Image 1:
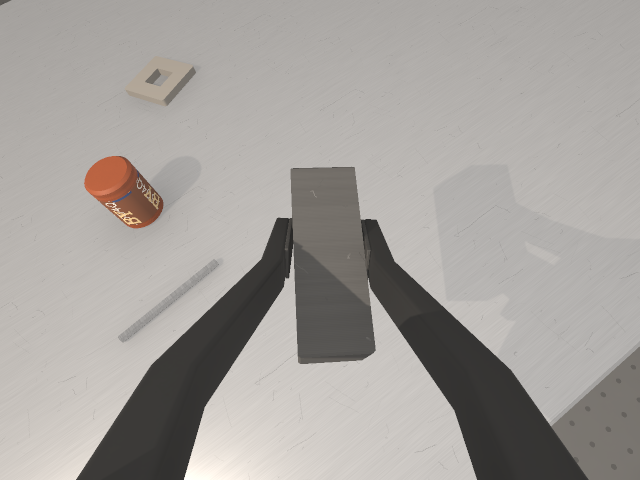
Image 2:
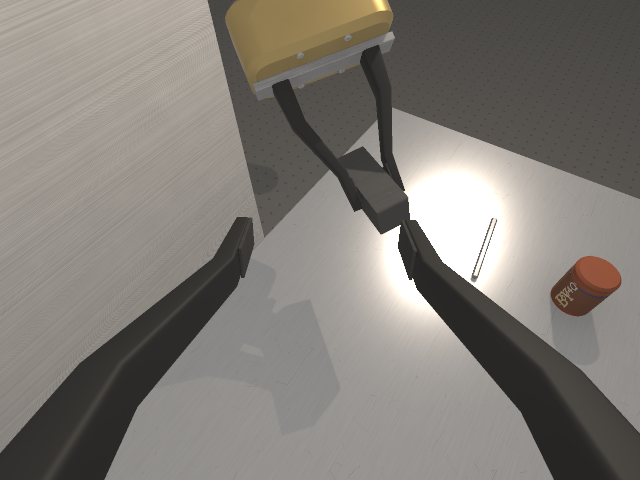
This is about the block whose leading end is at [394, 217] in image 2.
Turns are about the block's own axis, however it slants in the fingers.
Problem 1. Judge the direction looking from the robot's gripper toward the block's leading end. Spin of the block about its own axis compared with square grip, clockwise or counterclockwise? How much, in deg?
2° clockwise
